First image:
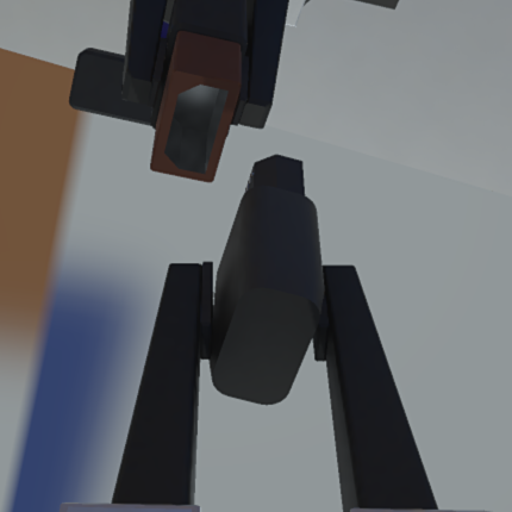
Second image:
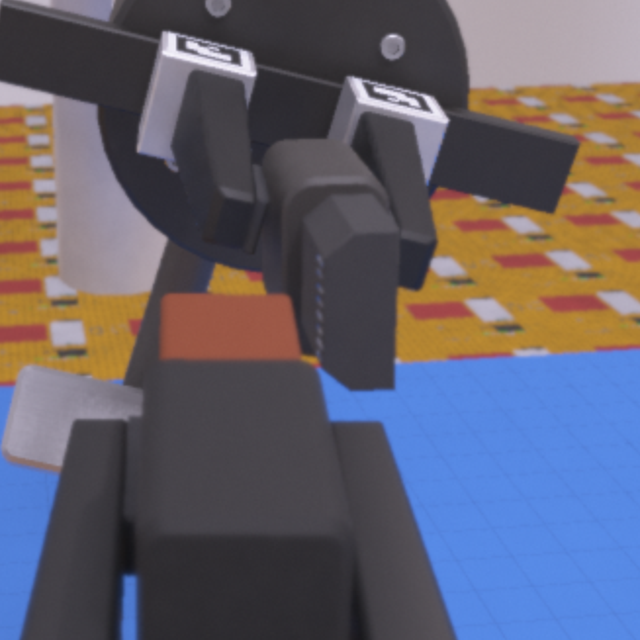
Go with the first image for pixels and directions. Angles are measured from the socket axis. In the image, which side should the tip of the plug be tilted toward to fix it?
Left

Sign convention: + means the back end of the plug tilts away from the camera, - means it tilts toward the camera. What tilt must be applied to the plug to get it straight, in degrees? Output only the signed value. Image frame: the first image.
+6

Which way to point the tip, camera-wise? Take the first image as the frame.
Toward the camera.

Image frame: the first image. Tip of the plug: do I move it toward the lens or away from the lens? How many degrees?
Toward the lens, 6°

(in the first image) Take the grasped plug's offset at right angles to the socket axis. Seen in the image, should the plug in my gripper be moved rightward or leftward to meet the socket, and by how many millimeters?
Leftward, 15 mm

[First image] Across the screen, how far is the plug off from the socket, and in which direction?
15 mm to the right

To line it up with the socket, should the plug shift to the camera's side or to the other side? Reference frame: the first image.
the camera's side
